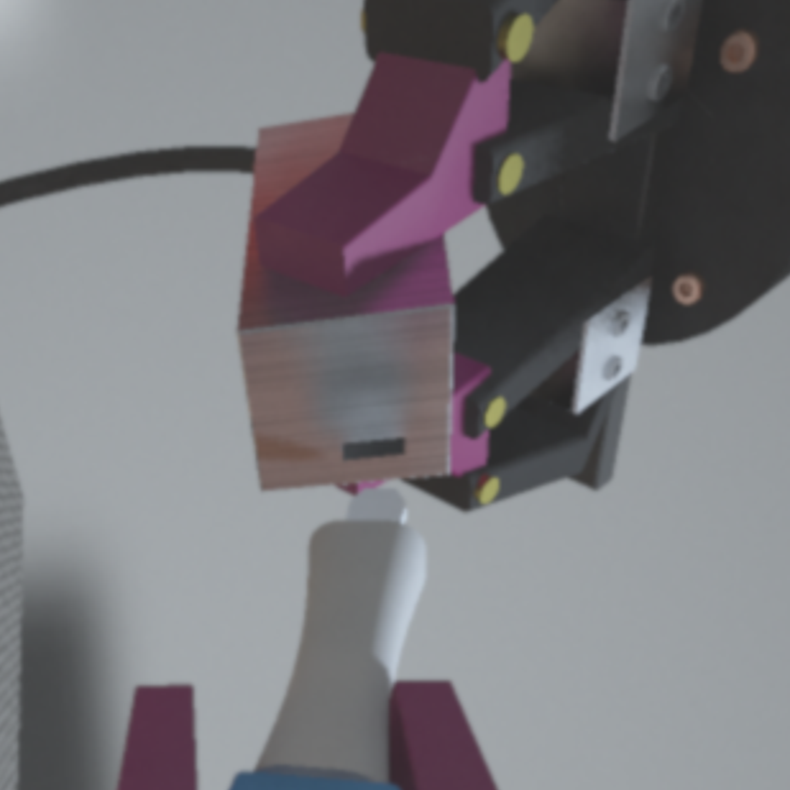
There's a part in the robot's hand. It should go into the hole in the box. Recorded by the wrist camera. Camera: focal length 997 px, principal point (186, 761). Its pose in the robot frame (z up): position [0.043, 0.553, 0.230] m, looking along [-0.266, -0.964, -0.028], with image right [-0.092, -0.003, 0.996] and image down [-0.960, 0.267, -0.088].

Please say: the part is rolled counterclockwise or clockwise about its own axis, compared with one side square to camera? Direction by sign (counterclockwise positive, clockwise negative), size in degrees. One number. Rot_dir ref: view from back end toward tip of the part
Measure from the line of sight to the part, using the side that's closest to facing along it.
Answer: 11
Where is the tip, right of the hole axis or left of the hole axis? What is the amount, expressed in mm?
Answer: Right, 1 mm
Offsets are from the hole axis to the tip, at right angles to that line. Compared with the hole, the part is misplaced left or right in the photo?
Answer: Right
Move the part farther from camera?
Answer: No
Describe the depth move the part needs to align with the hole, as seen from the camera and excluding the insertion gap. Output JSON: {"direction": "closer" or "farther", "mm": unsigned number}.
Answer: {"direction": "closer", "mm": 3}
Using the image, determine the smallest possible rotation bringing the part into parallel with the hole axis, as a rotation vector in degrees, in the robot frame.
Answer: [7, 5, -1]
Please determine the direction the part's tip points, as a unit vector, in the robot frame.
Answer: [0.59, -0.75, 0.29]
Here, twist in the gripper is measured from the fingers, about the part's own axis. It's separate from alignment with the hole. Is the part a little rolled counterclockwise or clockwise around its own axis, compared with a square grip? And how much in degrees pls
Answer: Counterclockwise, 11°
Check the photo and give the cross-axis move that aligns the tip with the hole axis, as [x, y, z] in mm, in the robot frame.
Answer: [2.7, 1.9, -1.1]
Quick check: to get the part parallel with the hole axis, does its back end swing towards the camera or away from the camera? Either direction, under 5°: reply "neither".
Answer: neither
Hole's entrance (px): (373, 449)
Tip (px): (380, 491)
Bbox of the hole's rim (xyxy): [341, 436, 405, 461]
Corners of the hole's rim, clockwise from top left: (341, 443), (405, 436), (405, 454), (342, 461)
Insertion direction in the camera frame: [0.09, -0.79, 0.60]
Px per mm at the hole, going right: 7.3
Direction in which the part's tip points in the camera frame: [0.24, -0.80, 0.56]
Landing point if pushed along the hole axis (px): (379, 469)
